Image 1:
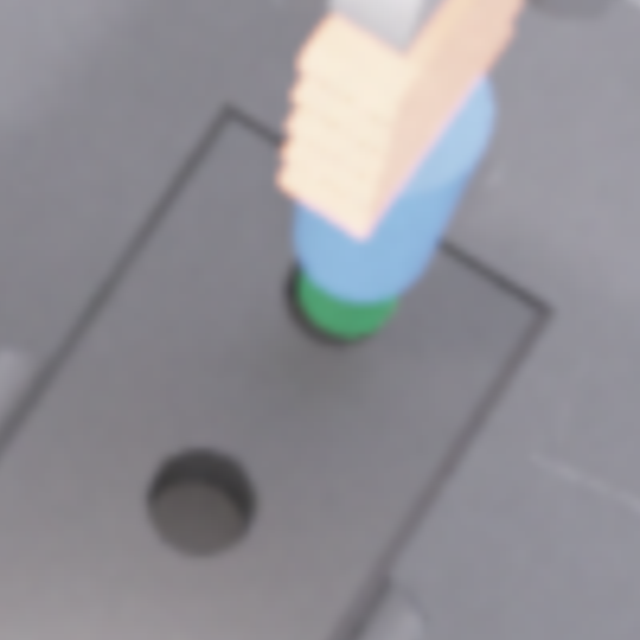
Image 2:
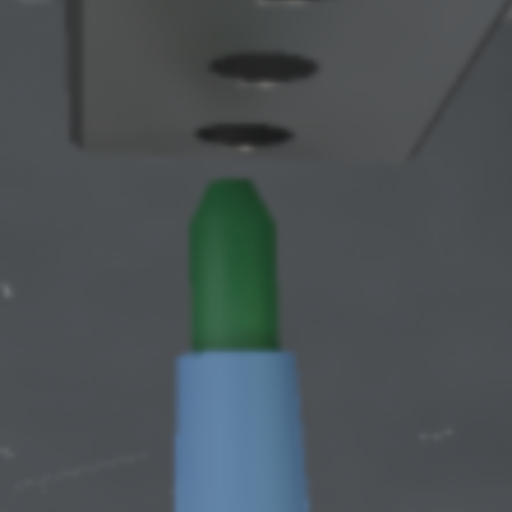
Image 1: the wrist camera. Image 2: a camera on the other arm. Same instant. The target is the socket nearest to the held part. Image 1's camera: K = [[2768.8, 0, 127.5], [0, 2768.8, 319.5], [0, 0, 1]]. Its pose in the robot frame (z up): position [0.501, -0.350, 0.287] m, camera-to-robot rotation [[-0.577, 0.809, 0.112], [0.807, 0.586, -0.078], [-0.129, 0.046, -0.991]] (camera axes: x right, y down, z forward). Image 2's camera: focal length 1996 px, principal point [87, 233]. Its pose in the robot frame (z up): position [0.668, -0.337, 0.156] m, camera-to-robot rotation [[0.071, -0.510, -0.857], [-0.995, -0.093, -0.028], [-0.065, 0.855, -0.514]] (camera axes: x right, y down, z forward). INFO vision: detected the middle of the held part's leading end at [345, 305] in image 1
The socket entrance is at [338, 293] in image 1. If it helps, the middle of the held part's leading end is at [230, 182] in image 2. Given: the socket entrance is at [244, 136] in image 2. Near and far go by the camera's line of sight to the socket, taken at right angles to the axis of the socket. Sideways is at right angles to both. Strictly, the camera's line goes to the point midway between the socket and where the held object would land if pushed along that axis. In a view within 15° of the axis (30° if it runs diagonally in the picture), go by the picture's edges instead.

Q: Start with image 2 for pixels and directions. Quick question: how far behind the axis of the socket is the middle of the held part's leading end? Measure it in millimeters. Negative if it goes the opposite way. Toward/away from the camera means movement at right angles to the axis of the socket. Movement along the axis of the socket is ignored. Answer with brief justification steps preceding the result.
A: Image 2: tip at [230, 182], socket at [244, 136]
Image 1: tip at [345, 305], socket at [338, 293]
Let g be the gap along the axis, d the offset away from image 2's camera, and s the offset to the right in image 2
s ≈ -1.2 mm
In image 2 it looks 4.3 mm out along the axis: 0.97 g + 0.26 d = 4.3
In image 1 it looks -0.7 mm out along the axis: 0.27 g + 0.95 d + 0.13 s = -0.7
Solving: g = 5.0 mm, d = -2.0 mm
Final answer: -2.0
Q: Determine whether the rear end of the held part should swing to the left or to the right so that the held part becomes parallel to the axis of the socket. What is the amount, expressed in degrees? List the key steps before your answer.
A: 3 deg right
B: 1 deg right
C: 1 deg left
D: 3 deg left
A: Tip at [230, 182]
20 mm back along its center line: [237, 399]
If it were straight, that would be at [225, 398]
The difference has a component of 12.5 px to the right
At about 11.21 px/mm, that's 12.5 / 11.21 = 1.1 mm
Its rear end leans asin(1.1 / 20) = 3° that way, so its tip points to the left
Final answer: D
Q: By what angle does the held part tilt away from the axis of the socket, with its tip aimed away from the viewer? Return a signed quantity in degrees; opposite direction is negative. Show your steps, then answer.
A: If it were straight, the held part would be seen about 76° from end-on
It's seen about 80° from end-on
Its rear end leans 80 - 76 = 4° away from the viewer, so its tip points toward the viewer
Final answer: -4
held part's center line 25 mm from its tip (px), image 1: [374, 194]
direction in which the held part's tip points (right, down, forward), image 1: [-0.01, 0.33, 0.95]
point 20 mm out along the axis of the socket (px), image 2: [239, 347]
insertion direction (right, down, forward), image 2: [0.04, -0.98, 0.21]
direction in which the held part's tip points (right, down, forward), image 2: [-0.02, -0.99, 0.15]
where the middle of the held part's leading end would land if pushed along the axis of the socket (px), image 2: [231, 130]
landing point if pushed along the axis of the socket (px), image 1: [339, 319]
